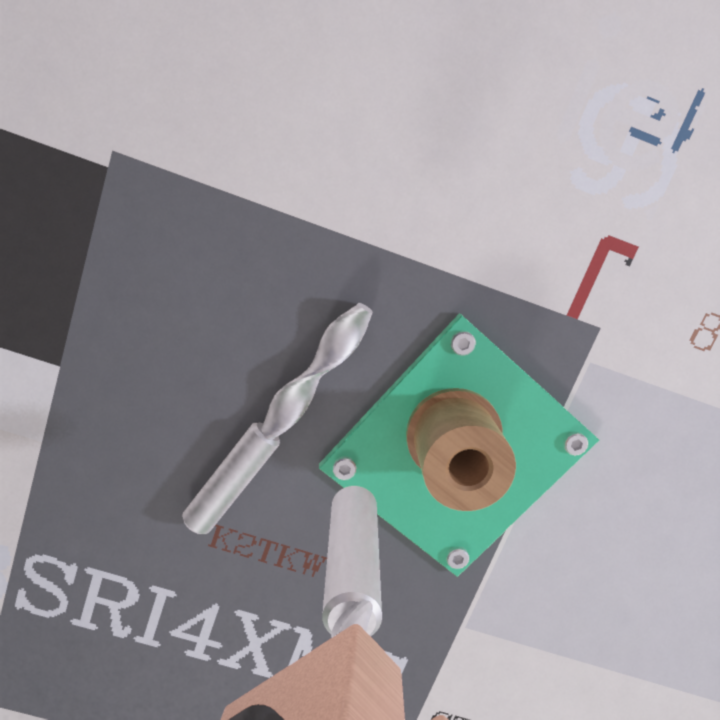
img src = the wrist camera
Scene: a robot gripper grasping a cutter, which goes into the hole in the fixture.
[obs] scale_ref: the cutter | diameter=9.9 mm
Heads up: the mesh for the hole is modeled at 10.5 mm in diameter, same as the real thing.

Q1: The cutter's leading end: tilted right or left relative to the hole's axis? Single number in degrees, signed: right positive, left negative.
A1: 1.9
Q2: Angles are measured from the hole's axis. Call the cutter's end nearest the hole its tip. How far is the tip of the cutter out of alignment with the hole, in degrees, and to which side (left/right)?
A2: 1.9 degrees, right
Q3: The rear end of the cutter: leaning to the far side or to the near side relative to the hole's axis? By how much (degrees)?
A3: Far side, 1.1 degrees
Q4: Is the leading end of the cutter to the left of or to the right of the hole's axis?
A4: Left
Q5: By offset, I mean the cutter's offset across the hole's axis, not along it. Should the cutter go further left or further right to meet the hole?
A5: right
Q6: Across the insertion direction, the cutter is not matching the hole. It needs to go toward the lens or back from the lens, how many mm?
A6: Back from the lens, 9.7 mm.
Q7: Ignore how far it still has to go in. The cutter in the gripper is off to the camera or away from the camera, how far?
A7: To the camera, 9.7 mm.
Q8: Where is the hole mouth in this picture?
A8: (469, 469)
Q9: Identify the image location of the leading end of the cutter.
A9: (354, 503)
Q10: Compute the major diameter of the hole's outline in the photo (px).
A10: 41 px
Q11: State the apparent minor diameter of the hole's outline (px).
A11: 37 px
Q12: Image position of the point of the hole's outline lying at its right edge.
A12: (489, 464)
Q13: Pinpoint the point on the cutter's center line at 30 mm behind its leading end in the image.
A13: (352, 591)
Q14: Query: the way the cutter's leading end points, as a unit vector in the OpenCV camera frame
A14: [0.00, -0.30, 0.95]
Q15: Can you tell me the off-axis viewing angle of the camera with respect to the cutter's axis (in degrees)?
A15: 29.9 degrees
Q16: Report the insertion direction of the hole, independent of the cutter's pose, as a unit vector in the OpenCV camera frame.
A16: [-0.03, -0.27, 0.96]
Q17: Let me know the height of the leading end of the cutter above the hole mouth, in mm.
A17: 22.2 mm
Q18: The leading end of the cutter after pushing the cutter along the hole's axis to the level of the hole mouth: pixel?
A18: (352, 461)
